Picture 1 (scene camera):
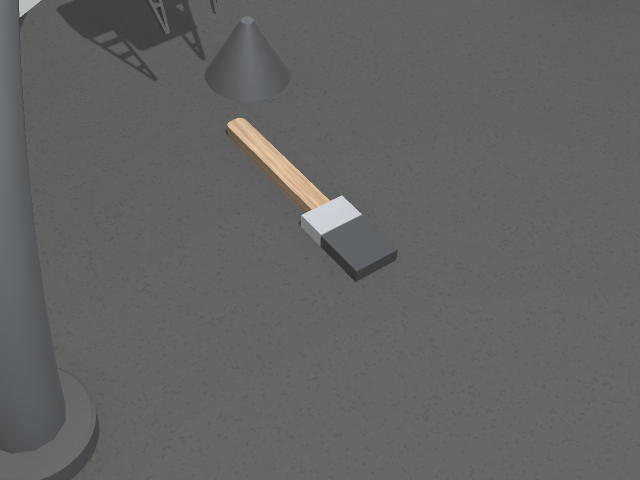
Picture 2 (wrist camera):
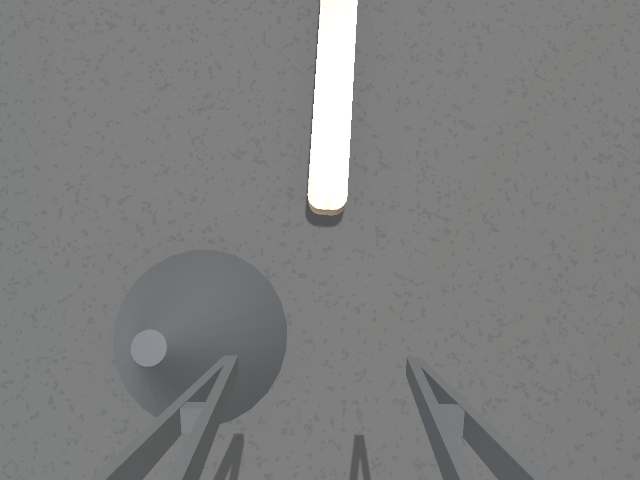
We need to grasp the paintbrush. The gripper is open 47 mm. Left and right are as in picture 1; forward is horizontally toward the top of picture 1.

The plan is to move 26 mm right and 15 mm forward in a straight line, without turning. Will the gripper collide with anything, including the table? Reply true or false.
false
